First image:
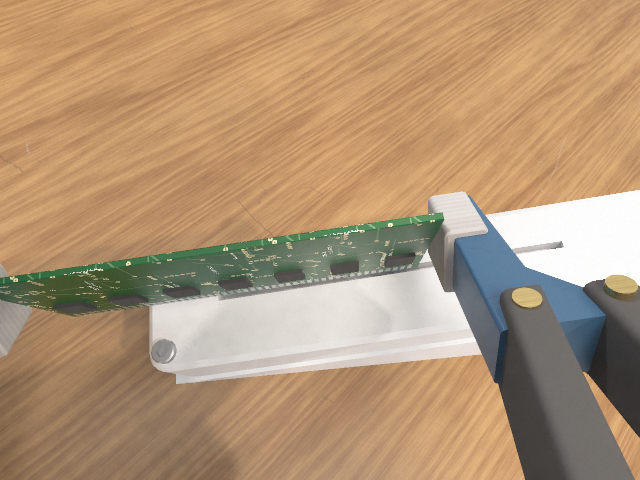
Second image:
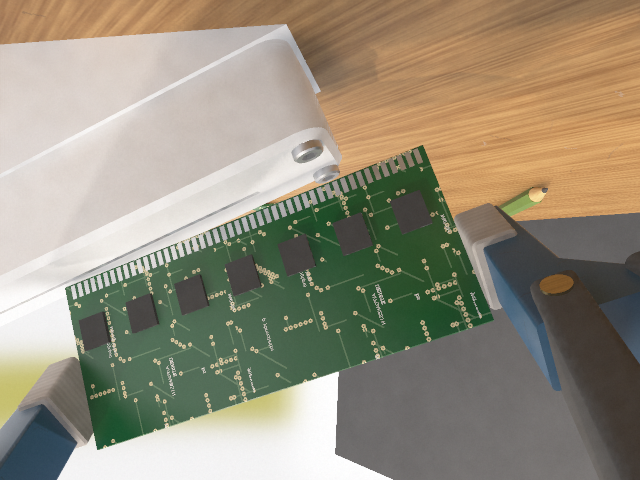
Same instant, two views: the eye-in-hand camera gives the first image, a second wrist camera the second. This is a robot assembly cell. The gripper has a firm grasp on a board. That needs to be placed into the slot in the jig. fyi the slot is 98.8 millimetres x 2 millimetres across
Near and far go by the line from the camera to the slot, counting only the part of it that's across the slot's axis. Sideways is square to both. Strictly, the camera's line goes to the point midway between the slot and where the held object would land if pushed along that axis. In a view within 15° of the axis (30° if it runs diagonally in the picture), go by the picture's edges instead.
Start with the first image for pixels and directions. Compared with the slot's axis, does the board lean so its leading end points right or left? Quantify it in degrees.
left, 2 deg

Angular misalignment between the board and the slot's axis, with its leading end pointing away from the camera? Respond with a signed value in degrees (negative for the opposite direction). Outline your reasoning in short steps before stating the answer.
Leading end at (244, 289)
30 mm back along its center line: (215, 265)
If it were straight, that would be at (207, 258)
The difference has a component of 9.8 px toward the camera
At about 4.07 px/mm, that's 9.8 / 4.07 = 2.4 mm
Its rear end leans asin(2.4 / 30) = 5° that way, so its leading end points away from the camera
Answer: 5

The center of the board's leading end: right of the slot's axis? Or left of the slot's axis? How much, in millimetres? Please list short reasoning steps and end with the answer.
Leading end at (244, 289), slot at (385, 271)
Gap along the axis ≈ 4.0 mm
Pushed straight in, it lands at (248, 292)
Its miss has a component of 130.9 px left
Scale that way ≈ 3.47 px/mm
Offset = 130.9 / 3.47 = 37.7 mm
Answer: left, 37.7 mm
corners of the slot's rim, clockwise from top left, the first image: (225, 293), (553, 242), (555, 248), (225, 299)
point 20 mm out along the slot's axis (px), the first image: (385, 249)
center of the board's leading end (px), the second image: (232, 221)
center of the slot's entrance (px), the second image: (92, 270)
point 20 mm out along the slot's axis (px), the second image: (115, 342)
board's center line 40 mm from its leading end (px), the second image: (279, 381)
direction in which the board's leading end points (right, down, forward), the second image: [-0.31, -0.92, 0.23]
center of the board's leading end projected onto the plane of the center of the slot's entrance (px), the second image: (227, 207)

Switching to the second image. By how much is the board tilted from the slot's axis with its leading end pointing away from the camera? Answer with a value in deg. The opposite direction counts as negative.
2

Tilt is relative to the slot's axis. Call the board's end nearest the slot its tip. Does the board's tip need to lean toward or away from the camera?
It needs to lean toward the camera.
